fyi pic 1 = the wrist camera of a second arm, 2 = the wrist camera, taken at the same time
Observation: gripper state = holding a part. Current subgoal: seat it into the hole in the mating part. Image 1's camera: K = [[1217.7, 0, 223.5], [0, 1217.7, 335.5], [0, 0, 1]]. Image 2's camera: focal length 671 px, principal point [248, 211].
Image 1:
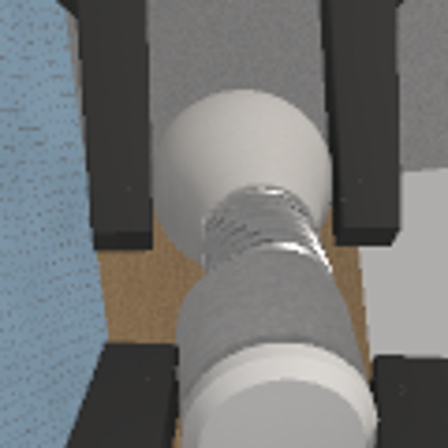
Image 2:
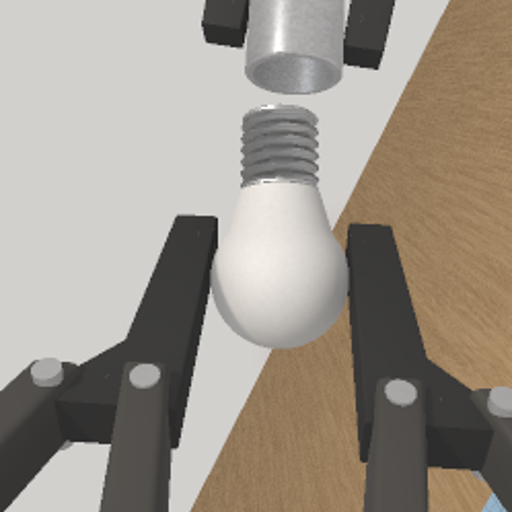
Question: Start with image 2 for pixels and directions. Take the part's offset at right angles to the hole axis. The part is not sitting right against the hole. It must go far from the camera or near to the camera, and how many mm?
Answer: Near to the camera, by 1.6 mm.
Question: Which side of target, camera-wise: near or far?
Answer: Far.
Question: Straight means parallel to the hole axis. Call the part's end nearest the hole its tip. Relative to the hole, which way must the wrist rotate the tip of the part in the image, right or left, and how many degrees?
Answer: Right, 3 degrees
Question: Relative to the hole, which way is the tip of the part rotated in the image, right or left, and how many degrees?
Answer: Left, 3 degrees
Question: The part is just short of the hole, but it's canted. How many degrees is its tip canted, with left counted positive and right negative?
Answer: +3°
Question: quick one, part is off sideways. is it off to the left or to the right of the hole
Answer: to the left
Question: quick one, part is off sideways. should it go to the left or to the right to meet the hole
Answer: to the right
